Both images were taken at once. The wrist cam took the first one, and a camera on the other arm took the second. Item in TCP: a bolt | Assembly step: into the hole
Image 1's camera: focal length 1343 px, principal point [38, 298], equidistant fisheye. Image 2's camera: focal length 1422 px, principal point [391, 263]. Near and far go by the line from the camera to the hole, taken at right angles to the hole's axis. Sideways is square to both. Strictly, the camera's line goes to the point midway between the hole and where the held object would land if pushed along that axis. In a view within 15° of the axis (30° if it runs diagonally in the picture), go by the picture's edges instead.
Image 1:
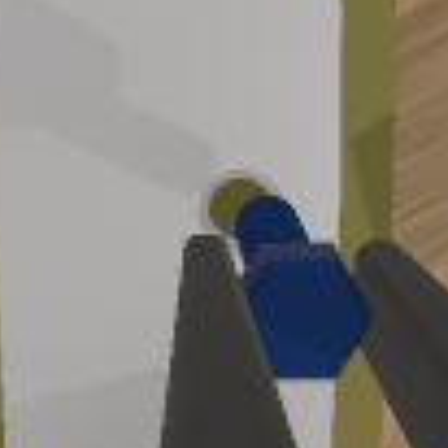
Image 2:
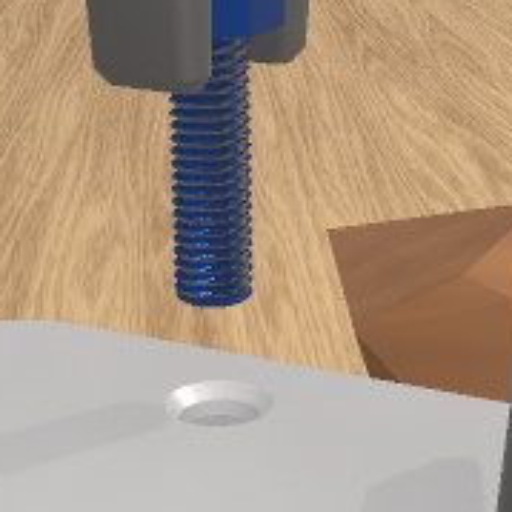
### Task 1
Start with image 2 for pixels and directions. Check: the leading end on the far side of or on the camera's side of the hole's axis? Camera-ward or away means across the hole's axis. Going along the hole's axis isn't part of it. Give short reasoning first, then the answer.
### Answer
Image 2: leading end at [214, 294], hole at [219, 402]
Image 1: leading end at [266, 225], hole at [241, 212]
Let g be the gap along the axis, d the offset away from image 2's camera, and s the offset to the right in image 2
s ≈ -0.5 mm
In image 2 it looks 13.7 mm out along the axis: 0.91 g + 0.41 d = 13.7
In image 1 it looks 2.6 mm across the axis (right is positive): 0.99 d + 0.1 s = 2.6
Solving: g = 13.8 mm, d = 2.7 mm
So: Far side

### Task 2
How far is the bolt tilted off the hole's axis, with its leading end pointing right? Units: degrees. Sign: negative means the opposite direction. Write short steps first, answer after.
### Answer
Leading end at [214, 294]
20 mm back along its center line: [210, 141]
If it were straight, that would be at [212, 140]
The difference has a component of 1.6 px left
At about 8.25 px/mm, that's 1.6 / 8.25 = 0.2 mm
Its back end leans asin(0.2 / 20) = 1° that way, so its leading end points right
So: 1

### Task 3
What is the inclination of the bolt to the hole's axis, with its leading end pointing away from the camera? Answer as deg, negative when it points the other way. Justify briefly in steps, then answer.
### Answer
Leading end at [214, 294]
20 mm back along its center line: [210, 141]
If it were straight, that would be at [212, 140]
The difference has a component of 0.8 px towards the camera
At about 1.95 px/mm, that's 0.8 / 1.95 = 0.4 mm
Its back end leans asin(0.4 / 20) = 1° that way, so its leading end points away from the camera
So: 1

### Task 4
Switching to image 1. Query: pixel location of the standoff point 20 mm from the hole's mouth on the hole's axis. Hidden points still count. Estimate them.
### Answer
[257, 249]

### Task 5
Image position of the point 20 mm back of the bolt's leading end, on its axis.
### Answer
[282, 266]

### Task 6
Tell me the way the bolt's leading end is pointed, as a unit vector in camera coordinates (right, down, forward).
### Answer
[0.05, -0.33, 0.94]

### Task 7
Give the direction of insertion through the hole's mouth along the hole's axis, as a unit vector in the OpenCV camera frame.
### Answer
[0.03, -0.33, 0.94]

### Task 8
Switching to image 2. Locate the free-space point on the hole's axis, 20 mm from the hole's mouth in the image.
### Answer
[218, 254]

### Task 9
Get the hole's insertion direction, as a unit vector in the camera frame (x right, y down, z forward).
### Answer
[-0.03, 0.95, 0.32]

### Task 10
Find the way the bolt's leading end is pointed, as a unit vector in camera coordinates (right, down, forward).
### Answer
[-0.02, 0.94, 0.34]

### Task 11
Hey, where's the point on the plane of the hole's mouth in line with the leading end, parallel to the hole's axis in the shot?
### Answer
[215, 394]

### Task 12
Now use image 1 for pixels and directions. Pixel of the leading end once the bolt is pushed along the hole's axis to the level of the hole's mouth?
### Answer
[254, 201]

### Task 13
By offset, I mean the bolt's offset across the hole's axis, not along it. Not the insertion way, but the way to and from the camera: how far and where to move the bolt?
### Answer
0.8 mm farther from the camera

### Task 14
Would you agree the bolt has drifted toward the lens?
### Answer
Yes
